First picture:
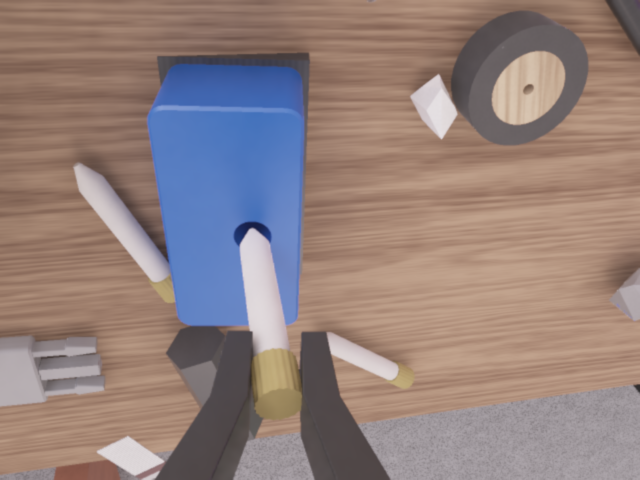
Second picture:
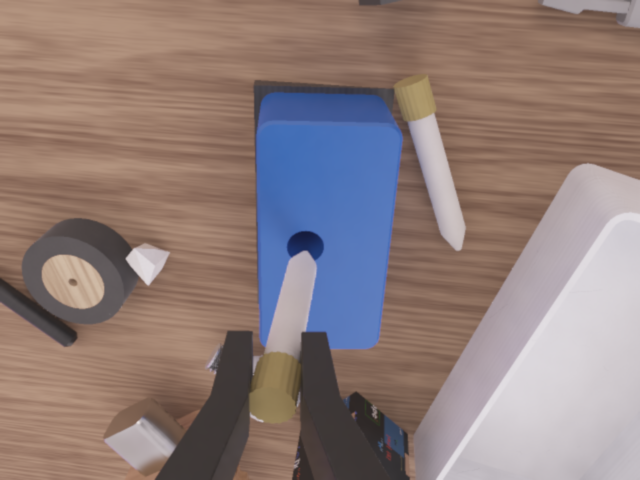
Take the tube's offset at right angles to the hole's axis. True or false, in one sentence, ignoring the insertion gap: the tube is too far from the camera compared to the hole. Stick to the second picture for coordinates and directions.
True, it is too far from the camera.

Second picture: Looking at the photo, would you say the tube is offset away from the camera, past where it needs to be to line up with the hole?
Yes

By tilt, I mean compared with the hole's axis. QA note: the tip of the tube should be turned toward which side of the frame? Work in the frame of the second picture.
Left
